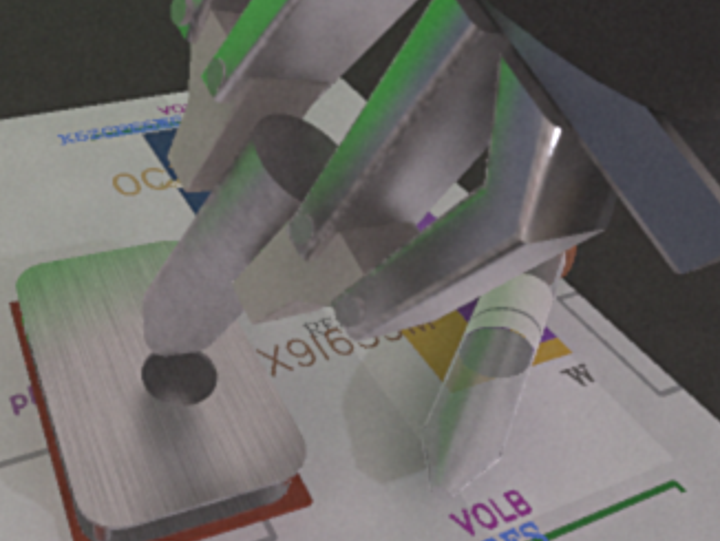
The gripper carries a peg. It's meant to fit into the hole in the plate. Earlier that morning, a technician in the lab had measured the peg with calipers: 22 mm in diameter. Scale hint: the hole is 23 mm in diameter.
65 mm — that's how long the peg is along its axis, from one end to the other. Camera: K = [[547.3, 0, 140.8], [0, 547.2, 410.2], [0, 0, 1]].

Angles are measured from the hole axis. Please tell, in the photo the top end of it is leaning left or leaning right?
right
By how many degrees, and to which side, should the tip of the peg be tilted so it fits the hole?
20° to the right
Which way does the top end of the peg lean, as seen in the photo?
Right
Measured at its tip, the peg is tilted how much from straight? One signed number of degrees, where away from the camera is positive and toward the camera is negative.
+6°
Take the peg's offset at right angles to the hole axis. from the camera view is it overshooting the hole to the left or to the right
to the left
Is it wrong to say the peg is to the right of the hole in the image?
Yes
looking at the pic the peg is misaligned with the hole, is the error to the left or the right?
to the left
